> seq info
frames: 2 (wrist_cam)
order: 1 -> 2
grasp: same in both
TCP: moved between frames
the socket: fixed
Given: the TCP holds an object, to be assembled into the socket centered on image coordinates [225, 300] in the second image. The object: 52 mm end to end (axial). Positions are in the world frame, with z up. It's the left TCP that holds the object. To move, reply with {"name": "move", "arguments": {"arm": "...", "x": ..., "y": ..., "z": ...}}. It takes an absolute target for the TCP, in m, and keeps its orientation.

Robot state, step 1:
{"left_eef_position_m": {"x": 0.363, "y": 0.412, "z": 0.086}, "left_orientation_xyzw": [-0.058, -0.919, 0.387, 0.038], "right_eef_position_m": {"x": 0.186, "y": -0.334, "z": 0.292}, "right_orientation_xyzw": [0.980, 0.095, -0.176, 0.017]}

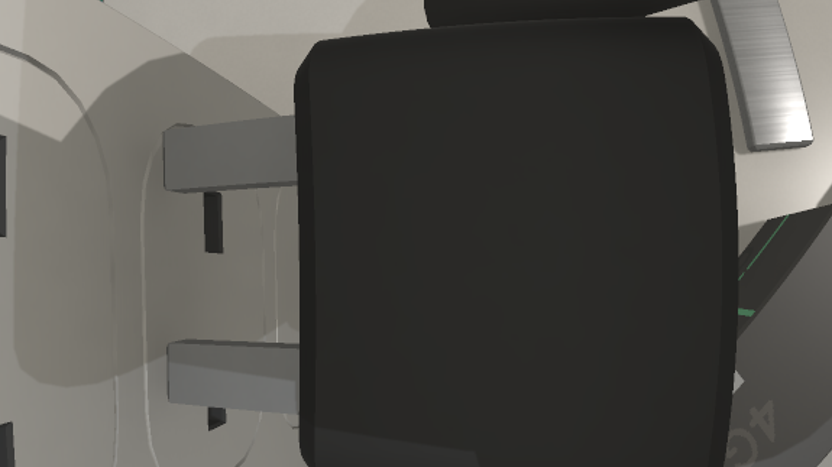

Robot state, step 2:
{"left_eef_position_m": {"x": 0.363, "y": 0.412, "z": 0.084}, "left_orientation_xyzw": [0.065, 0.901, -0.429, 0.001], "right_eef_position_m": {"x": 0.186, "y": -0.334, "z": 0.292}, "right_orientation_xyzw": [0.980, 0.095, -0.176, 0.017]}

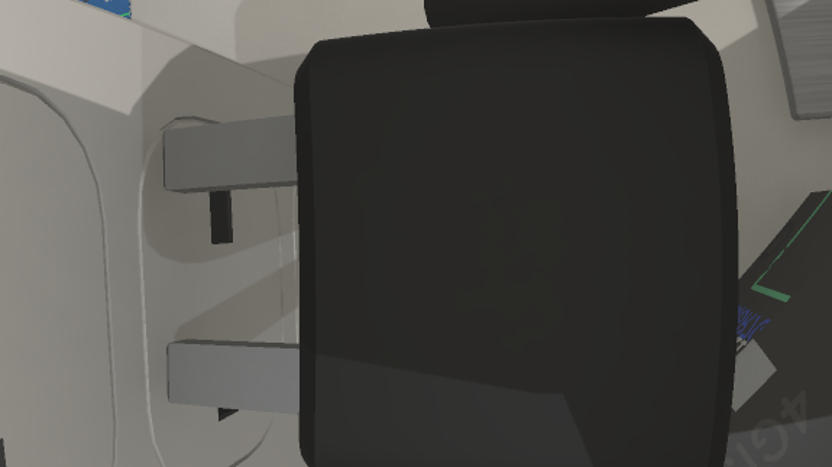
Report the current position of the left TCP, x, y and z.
{"x": 0.363, "y": 0.412, "z": 0.084}
